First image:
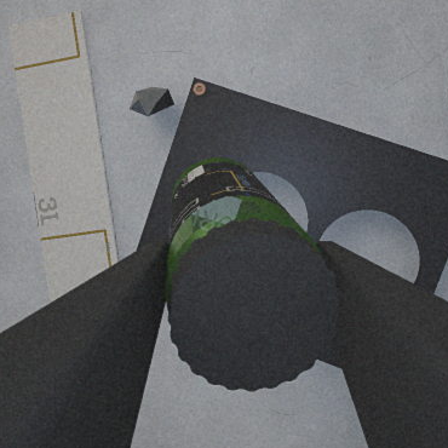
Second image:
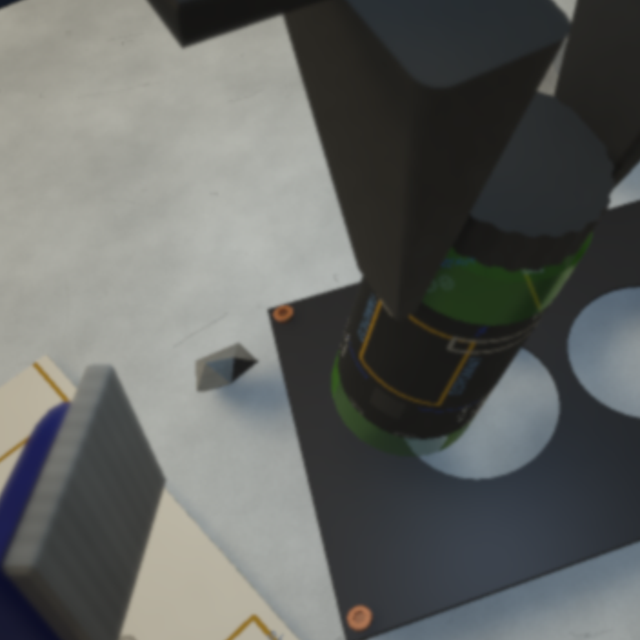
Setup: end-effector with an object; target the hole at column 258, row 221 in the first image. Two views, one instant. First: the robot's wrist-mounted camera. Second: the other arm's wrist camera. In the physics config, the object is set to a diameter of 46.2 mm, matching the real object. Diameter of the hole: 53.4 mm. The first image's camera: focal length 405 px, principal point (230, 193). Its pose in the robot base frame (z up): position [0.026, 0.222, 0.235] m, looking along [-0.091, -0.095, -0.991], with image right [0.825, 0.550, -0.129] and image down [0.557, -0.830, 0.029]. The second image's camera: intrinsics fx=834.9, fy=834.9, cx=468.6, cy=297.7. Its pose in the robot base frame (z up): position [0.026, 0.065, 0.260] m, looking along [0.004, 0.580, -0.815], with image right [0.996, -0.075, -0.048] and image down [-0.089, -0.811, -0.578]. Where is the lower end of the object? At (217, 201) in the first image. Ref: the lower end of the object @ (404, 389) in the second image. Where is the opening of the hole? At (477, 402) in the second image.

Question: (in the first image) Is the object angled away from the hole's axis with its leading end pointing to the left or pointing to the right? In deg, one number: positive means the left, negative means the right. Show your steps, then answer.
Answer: Leading end at (217, 201)
50 mm back along its center line: (228, 235)
If it were straight, that would be at (196, 208)
The difference has a component of 31.0 px to the right
At about 2.54 px/mm, that's 31.0 / 2.54 = 12.2 mm
Its back end leans asin(12.2 / 50) = 14° that way, so its leading end points to the left
Answer: +14

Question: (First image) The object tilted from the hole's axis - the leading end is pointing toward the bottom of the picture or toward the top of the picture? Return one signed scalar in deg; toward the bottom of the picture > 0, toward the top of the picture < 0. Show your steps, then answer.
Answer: Leading end at (217, 201)
50 mm back along its center line: (228, 235)
If it were straight, that would be at (196, 208)
The difference has a component of 27.5 px toward the bottom of the picture
At about 2.57 px/mm, that's 27.5 / 2.57 = 10.7 mm
Its back end leans asin(10.7 / 50) = 12° that way, so its leading end points toward the top of the picture
Answer: -12

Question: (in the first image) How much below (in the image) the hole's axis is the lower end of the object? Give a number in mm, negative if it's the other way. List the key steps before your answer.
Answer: Leading end at (217, 201), hole at (258, 221)
Gap along the axis ≈ 15.8 mm
Pushed straight in, it lands at (221, 200)
Its miss has a component of 20.3 px toward the top of the picture
Scale that way ≈ 1.83 px/mm
Offset = 20.3 / 1.83 = 11.1 mm
Answer: -11.1

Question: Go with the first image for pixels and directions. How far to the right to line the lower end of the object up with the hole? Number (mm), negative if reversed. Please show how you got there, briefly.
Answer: Leading end at (217, 201), hole at (258, 221)
Gap along the axis ≈ 15.8 mm
Pushed straight in, it lands at (221, 200)
Its miss has a component of 36.2 px to the left
Scale that way ≈ 1.83 px/mm
Offset = 36.2 / 1.83 = 19.8 mm
Answer: +19.8
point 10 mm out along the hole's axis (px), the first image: (256, 222)
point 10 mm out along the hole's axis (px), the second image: (476, 387)
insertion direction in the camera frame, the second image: [0.05, 0.58, 0.81]
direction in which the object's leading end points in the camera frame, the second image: [-0.28, 0.54, 0.79]
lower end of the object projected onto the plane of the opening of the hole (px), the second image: (409, 413)

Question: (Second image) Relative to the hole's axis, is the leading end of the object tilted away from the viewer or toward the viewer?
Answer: away

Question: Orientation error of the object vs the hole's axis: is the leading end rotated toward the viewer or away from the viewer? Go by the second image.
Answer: away
